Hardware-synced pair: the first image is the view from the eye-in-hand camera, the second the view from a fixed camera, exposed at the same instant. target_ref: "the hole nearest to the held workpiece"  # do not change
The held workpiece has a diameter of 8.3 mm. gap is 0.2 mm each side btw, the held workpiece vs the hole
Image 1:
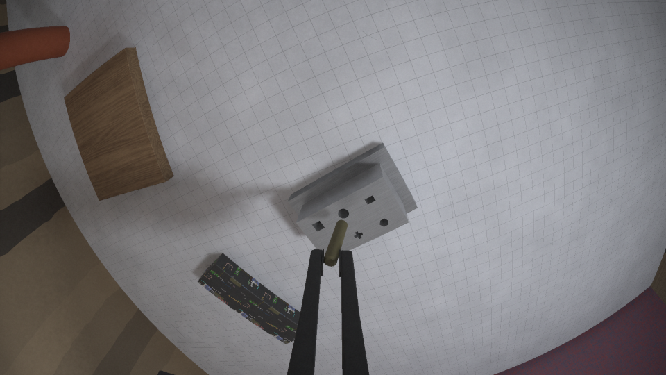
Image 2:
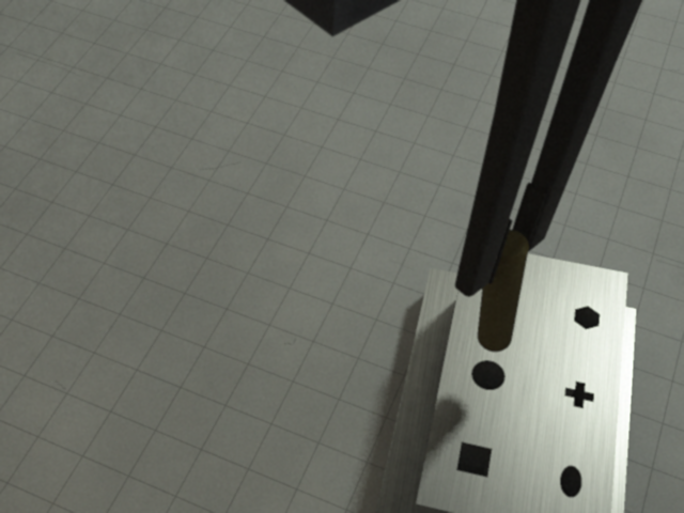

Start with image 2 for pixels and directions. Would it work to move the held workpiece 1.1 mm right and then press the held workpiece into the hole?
Not yet. Swing the held workpiece's back end 3.3° right and 6.0° away from the camera, pivoting on its leading end. Then make that move, and push it straight in.
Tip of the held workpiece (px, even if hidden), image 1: (342, 224)
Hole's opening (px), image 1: (343, 213)
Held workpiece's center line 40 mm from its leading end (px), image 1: (330, 258)
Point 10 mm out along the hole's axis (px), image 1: (342, 220)
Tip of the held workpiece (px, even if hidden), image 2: (494, 338)
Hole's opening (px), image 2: (488, 375)
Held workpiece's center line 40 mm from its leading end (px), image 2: (506, 252)
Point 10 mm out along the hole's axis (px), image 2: (494, 355)
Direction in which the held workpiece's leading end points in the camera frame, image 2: [0.08, 0.51, 0.85]
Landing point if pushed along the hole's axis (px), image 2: (484, 372)
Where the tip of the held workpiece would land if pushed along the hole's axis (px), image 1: (343, 212)
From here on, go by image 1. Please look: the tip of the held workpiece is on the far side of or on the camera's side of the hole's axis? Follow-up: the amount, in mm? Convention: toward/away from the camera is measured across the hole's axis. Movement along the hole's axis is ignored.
Camera's side, 1.2 mm
